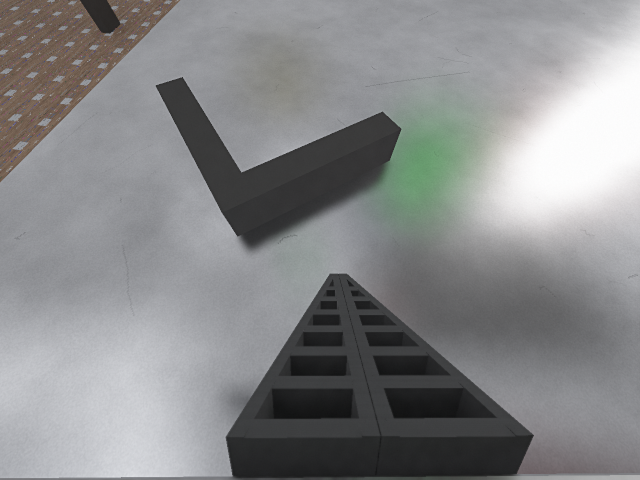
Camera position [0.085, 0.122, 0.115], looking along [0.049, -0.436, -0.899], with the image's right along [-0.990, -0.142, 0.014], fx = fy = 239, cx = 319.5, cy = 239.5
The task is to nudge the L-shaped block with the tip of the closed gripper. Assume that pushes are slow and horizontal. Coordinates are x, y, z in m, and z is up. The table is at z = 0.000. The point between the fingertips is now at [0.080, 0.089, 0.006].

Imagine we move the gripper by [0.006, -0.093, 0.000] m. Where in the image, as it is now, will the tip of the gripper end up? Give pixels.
[345, 140]

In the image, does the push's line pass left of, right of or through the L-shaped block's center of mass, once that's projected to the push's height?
Right of it

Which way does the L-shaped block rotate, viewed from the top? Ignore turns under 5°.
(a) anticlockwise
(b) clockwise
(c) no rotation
a
